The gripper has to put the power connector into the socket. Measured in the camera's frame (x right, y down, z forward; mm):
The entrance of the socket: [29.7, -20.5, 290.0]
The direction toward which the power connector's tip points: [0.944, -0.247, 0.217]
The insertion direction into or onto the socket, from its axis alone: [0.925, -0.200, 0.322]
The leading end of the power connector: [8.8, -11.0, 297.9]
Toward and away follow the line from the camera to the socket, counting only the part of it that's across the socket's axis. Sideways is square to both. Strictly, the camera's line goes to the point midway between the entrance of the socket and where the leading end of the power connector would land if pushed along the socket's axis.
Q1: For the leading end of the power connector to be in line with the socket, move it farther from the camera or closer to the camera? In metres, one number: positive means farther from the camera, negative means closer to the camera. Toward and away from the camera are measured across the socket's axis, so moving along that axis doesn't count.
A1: -0.015

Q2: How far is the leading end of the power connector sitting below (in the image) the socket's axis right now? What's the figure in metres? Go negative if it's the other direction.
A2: 0.005

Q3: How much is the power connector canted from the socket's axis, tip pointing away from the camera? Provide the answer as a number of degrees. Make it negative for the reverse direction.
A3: -6

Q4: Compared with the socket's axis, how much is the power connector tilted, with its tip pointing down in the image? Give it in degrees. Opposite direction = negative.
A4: -3
